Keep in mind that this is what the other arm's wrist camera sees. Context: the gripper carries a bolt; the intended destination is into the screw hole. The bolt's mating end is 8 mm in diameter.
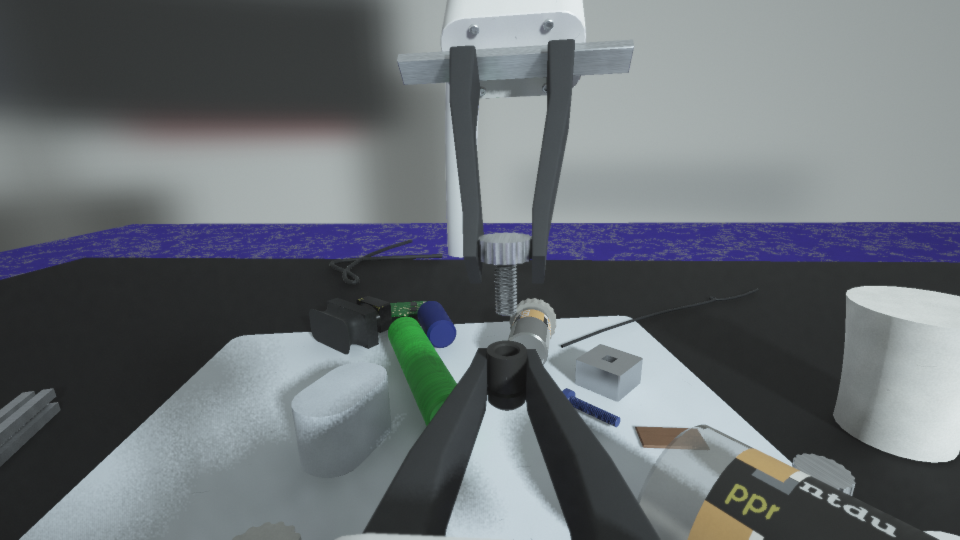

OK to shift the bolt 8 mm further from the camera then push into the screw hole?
No. Tilt the bolt's tail end 2° nearer to the camera, pivoting on its tip. Then make that move, and push it straight in.
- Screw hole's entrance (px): (506, 349)
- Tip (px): (506, 312)
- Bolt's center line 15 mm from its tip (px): (505, 272)
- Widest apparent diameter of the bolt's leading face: 21 px
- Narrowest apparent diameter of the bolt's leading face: 7 px
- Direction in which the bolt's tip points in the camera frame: [0.03, 0.96, 0.26]
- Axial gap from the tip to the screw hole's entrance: 20 mm
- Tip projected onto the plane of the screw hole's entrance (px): (506, 360)
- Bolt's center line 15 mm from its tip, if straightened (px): (506, 273)
